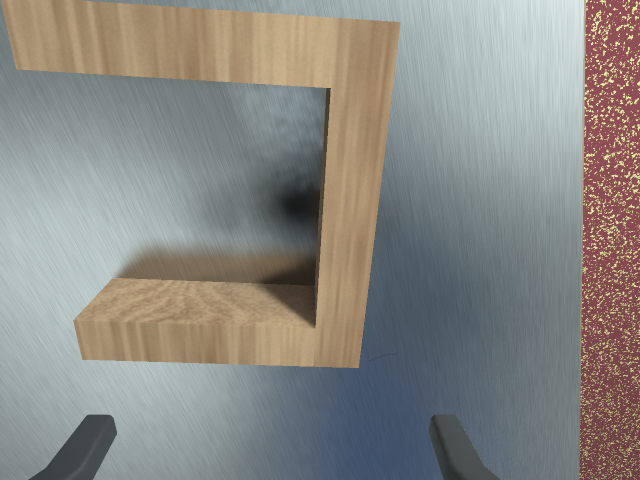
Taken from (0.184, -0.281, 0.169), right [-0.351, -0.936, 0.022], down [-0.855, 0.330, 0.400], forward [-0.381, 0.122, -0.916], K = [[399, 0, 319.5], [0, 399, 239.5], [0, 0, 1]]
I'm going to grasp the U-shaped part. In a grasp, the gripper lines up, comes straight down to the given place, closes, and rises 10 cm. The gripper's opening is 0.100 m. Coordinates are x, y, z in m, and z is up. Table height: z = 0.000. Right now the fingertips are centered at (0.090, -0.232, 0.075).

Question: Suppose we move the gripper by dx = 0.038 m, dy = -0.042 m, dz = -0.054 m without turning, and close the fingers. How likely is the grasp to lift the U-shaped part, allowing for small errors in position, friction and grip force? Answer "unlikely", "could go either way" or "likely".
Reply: likely
